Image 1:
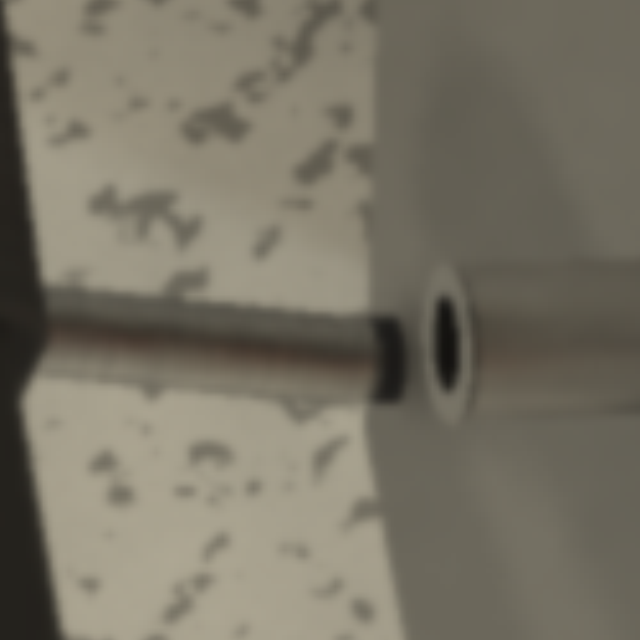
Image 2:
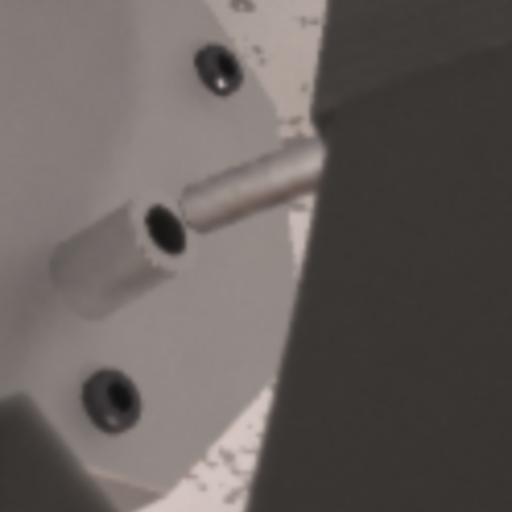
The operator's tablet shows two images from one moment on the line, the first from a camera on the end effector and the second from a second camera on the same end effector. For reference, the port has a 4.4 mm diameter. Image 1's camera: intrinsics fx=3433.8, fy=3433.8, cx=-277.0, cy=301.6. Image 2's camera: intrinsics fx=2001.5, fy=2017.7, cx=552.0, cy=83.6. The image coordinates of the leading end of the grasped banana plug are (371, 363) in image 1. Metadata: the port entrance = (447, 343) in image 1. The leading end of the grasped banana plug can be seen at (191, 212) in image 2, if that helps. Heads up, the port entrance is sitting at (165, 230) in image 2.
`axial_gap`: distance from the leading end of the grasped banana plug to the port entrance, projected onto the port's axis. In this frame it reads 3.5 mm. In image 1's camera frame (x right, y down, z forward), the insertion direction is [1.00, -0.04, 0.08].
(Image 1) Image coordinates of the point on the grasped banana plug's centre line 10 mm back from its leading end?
(151, 341)
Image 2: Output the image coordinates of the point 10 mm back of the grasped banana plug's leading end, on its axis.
(299, 170)
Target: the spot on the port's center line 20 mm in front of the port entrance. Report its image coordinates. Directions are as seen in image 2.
(355, 115)
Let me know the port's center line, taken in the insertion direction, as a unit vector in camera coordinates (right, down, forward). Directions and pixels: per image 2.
[-0.78, 0.45, 0.43]
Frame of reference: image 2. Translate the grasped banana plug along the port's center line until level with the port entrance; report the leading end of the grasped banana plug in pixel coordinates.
(159, 231)
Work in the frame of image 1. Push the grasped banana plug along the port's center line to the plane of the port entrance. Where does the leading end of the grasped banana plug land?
(449, 360)
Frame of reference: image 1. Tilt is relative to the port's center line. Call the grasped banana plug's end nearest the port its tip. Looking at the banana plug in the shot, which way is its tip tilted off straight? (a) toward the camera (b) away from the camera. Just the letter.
b
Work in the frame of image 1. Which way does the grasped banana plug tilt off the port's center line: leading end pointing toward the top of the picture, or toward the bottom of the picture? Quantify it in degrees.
7.7 degrees down
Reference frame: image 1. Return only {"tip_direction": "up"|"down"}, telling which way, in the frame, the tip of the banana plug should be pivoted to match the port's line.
{"tip_direction": "up"}
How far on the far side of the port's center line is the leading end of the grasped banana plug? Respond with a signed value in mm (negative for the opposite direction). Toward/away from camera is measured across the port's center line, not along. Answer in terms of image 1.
0
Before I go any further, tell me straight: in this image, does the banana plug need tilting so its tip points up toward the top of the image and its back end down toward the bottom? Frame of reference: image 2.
No
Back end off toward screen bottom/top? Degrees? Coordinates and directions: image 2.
Toward screen bottom, 8.7°
